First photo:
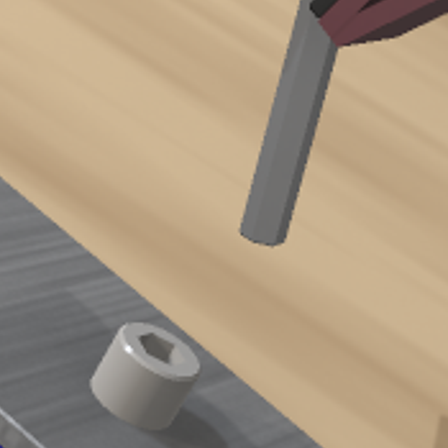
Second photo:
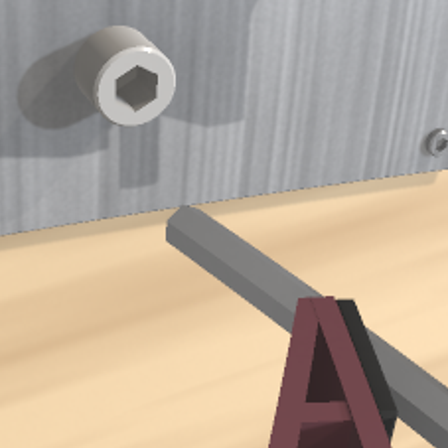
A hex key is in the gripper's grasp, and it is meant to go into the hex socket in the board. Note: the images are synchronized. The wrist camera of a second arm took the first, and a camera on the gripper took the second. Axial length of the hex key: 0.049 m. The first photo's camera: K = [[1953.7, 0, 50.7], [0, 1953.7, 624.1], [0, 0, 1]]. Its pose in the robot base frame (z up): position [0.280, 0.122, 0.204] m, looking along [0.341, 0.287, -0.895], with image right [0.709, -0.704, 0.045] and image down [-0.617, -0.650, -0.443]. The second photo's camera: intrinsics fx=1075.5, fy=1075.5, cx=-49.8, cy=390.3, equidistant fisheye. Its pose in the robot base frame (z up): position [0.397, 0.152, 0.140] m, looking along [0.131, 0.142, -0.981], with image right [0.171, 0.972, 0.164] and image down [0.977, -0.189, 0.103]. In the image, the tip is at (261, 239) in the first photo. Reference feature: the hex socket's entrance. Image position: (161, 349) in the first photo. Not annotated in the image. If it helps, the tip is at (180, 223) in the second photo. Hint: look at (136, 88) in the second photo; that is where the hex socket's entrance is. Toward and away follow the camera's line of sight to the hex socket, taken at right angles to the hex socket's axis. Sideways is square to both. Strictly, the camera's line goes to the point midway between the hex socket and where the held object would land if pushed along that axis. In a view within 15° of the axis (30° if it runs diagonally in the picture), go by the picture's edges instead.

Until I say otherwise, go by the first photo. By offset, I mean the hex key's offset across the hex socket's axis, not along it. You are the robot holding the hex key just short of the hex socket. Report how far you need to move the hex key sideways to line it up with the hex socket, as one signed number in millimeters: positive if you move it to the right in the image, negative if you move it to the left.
-3.4 mm
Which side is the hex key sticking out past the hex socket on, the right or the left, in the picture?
right
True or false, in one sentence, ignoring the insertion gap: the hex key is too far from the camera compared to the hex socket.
True, it is too far from the camera.
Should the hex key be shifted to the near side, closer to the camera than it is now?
Yes
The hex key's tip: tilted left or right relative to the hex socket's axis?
right
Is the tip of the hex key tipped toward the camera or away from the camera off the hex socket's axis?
toward
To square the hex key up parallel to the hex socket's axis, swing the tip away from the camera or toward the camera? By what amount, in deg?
away, 7 deg
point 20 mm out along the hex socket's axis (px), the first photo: (248, 200)
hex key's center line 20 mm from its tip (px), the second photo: (304, 313)
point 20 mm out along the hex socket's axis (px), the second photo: (208, 167)
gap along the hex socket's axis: 12.9 mm
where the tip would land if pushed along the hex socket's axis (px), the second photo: (137, 169)
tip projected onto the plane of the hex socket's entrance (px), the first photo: (207, 330)
